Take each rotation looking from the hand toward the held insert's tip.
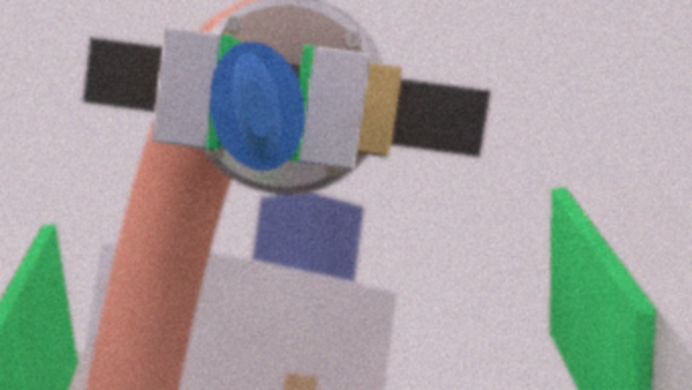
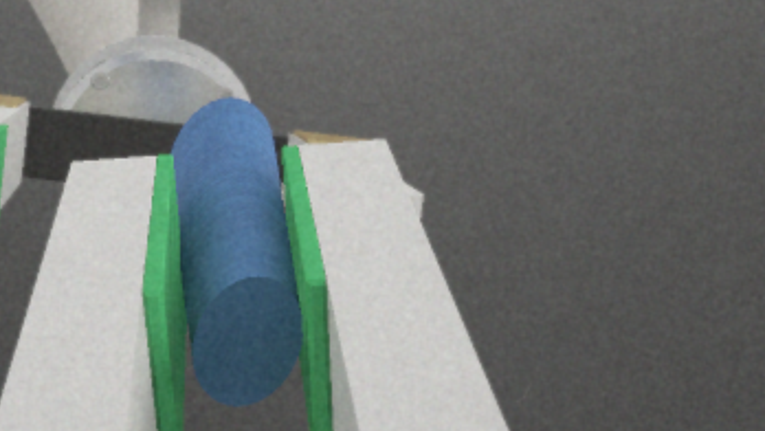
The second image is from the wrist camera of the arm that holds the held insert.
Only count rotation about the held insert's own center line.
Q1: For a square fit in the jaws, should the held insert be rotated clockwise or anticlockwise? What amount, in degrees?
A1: 19.0° anticlockwise
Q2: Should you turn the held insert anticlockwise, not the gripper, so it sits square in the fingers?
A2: Yes
